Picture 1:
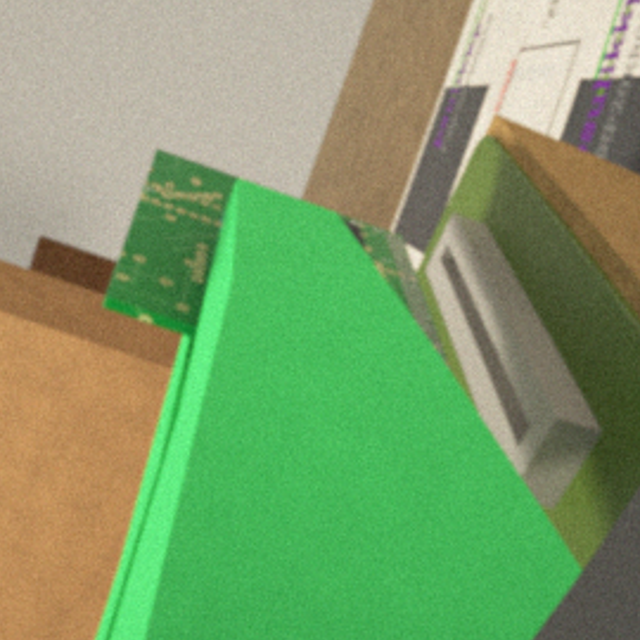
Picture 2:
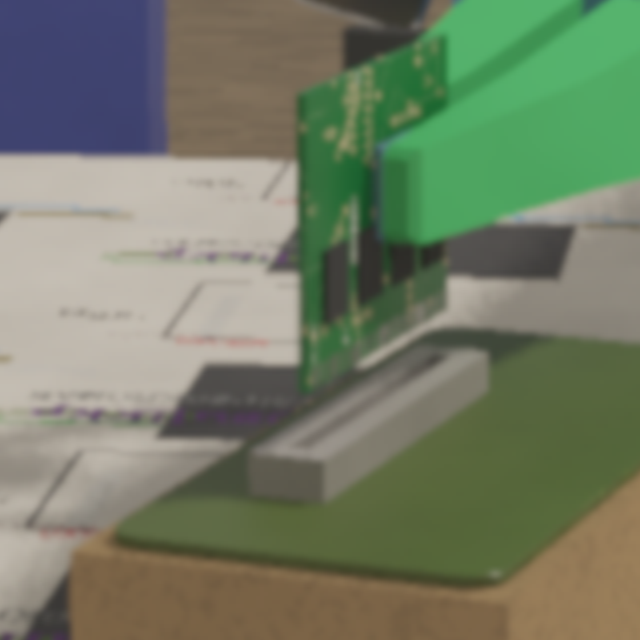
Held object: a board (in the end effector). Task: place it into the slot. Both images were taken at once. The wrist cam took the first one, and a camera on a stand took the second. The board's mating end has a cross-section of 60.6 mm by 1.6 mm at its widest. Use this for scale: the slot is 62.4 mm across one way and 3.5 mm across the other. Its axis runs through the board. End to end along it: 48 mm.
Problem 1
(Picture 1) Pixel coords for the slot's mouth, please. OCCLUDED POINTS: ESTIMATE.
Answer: (477, 327)

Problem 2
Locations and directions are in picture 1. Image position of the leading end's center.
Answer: (428, 313)

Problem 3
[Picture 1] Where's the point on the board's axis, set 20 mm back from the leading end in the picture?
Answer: (310, 273)

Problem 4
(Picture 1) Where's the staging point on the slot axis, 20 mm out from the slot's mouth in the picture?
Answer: (363, 287)

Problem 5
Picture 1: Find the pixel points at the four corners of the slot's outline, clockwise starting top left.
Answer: (447, 242), (530, 426), (517, 447), (439, 258)

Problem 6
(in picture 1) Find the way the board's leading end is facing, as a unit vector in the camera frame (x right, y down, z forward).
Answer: [0.93, 0.32, 0.15]

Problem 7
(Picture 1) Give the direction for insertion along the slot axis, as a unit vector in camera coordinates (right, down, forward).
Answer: [0.94, 0.32, 0.14]

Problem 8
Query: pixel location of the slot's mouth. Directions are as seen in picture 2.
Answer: (373, 399)

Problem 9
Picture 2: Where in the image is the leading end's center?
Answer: (376, 350)

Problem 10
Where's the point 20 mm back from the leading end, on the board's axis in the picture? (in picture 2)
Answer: (375, 231)

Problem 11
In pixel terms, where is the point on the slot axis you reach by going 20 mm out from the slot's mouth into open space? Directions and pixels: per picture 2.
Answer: (373, 282)

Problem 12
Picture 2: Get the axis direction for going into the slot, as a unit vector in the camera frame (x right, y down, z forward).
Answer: [0.00, 0.98, 0.20]

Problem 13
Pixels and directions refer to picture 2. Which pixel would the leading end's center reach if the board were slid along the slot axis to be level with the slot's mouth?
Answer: (376, 400)

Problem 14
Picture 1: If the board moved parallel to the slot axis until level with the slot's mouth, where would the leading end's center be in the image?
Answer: (475, 330)
